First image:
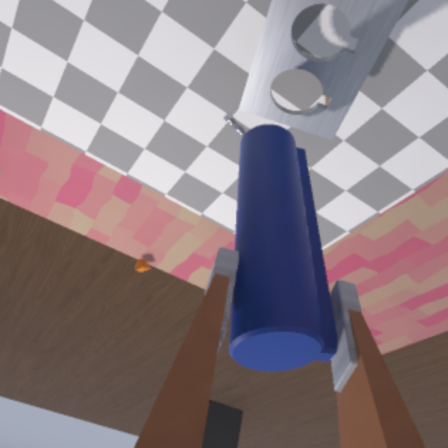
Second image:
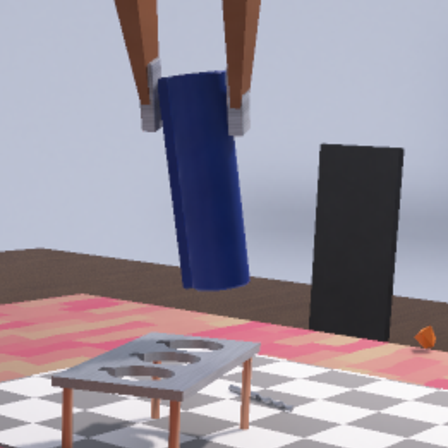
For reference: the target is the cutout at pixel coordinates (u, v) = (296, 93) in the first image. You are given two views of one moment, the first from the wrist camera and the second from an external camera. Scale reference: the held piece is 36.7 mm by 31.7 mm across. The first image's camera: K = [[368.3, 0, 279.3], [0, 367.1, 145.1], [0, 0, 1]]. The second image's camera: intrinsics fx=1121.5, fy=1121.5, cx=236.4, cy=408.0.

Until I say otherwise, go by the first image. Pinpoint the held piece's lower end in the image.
x=268, y=145
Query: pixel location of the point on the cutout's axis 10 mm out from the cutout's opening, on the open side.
x=295, y=101
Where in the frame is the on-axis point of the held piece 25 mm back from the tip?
x=269, y=175
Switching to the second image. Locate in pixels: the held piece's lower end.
x=221, y=285
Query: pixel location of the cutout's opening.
x=194, y=345
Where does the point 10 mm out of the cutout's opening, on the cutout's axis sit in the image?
x=195, y=326
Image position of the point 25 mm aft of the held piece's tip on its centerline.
x=216, y=240
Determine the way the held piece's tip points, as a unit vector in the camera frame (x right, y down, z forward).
[0.11, 0.96, 0.27]
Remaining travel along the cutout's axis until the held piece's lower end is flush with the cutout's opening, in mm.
30.2 mm
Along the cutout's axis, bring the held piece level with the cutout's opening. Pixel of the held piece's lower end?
x=219, y=340
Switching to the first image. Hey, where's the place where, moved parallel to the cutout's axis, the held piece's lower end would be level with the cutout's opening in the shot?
x=274, y=115
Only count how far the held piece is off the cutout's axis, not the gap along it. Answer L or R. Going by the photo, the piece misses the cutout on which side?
L
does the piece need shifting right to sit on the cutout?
yes
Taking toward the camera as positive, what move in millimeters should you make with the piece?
19.1 mm
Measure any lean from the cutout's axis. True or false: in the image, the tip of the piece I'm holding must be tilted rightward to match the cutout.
True
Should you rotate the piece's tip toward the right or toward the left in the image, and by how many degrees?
Toward the right, 9°
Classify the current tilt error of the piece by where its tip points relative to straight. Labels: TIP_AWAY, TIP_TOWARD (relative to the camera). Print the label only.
TIP_AWAY
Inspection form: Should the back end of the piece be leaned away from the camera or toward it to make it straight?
The back end should be leaned 3° away from the camera.
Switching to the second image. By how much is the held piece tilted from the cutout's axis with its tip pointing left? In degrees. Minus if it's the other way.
-9
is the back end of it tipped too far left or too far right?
left
